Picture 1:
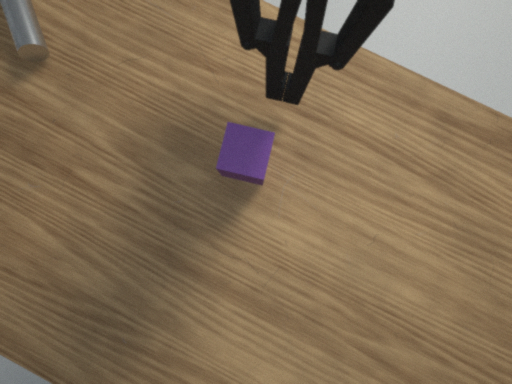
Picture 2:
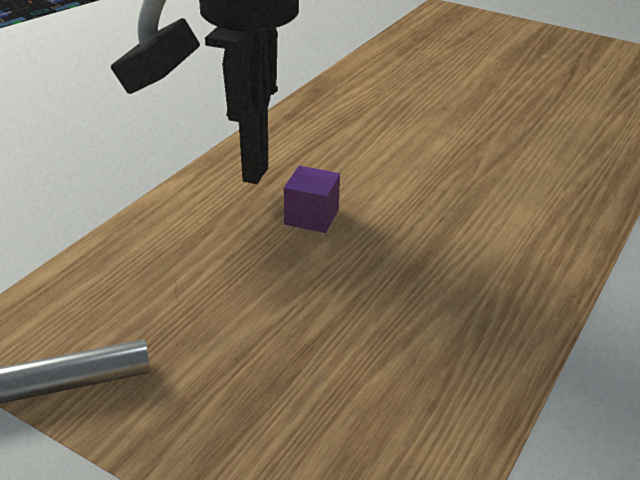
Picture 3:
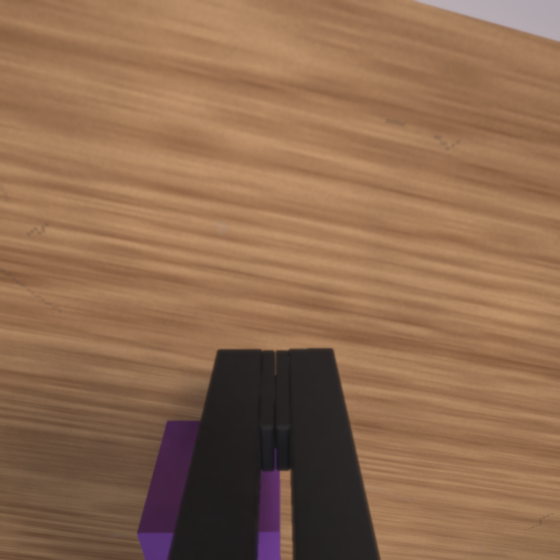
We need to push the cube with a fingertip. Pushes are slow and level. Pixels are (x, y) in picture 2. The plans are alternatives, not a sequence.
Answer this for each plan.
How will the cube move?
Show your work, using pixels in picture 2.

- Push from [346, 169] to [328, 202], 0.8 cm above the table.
Center of mass: [312, 198]
Looking along the push, its line passes 1.0 cm left of the center of mass.
Pushing on the left turns it clockwise.
Answer: It slides, and turns clockwise by about 20° (seen from above).

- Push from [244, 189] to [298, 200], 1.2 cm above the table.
Center of mass: [312, 198]
The line of the push goes through the center of mass.
That leaves almost no lever to turn it.
Answer: It slides along with almost no turn.

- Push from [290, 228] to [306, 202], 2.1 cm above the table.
Center of mass: [312, 198]
The line of the push goes through the center of mass.
That leaves almost no lever to turn it.
Answer: It slides along with almost no turn.
